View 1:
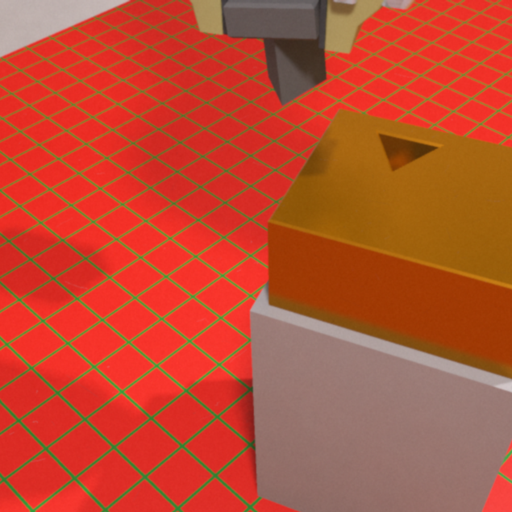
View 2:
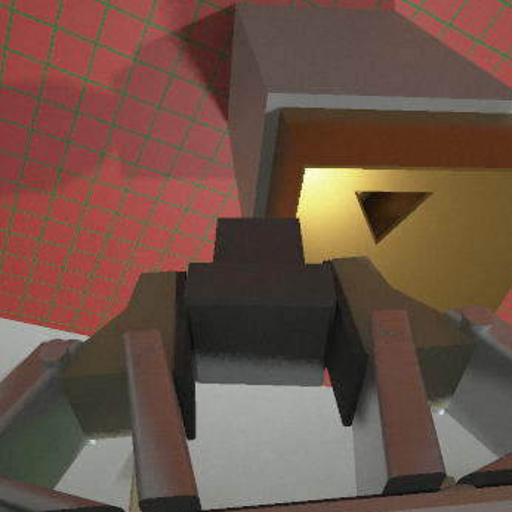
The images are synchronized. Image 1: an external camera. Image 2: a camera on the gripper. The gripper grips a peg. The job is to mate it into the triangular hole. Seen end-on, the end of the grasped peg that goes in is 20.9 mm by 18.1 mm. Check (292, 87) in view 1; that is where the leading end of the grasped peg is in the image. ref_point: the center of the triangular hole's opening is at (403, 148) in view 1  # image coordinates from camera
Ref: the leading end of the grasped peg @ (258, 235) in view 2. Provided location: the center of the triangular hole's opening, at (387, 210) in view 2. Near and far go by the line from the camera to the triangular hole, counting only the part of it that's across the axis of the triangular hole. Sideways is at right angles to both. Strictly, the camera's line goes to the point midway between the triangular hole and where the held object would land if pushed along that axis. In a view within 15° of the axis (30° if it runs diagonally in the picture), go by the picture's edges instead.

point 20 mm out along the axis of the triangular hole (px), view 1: (411, 95)
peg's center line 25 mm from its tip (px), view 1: (284, 15)
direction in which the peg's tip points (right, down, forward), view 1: [0.12, 0.69, 0.71]
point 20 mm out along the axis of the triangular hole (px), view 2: (415, 257)
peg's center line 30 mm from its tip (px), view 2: (258, 329)
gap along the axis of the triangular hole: 13 mm
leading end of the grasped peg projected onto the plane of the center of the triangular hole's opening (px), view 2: (252, 206)
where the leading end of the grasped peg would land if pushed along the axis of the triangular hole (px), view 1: (291, 120)
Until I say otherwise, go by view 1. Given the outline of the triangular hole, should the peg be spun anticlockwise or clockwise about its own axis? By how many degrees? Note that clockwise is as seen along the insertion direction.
clockwise, 6°
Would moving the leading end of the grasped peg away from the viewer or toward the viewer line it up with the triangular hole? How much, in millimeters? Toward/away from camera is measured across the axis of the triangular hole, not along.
toward, 13 mm
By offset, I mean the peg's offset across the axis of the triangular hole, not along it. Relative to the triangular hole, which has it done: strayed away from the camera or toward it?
away
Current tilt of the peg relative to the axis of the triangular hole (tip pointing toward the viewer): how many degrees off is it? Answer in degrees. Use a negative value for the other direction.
2
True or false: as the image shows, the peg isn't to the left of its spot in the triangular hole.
False
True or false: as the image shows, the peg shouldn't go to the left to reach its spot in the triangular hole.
True
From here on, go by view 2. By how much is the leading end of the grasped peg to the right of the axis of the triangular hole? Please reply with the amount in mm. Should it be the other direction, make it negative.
-36
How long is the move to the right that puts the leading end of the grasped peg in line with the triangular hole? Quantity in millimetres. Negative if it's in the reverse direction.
36
